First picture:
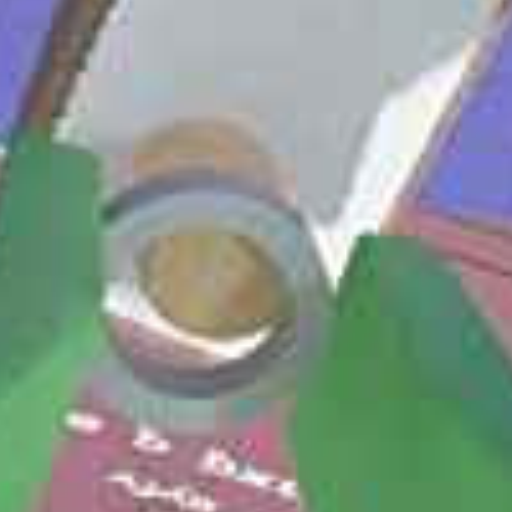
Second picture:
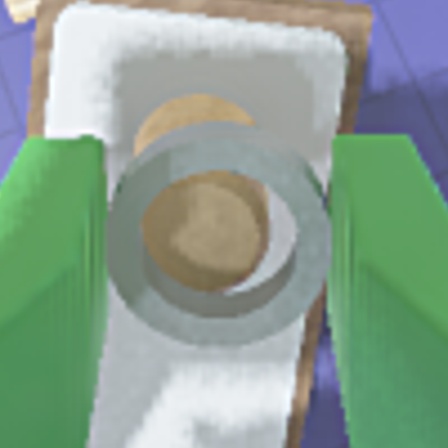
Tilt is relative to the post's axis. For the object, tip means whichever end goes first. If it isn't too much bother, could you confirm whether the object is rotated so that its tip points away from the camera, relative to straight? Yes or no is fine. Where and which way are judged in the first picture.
No
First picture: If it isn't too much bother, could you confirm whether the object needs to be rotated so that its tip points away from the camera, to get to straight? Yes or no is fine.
Yes
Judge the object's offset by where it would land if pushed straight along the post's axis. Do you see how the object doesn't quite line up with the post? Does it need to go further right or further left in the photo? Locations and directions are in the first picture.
It needs to go further right.
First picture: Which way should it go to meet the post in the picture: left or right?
Right
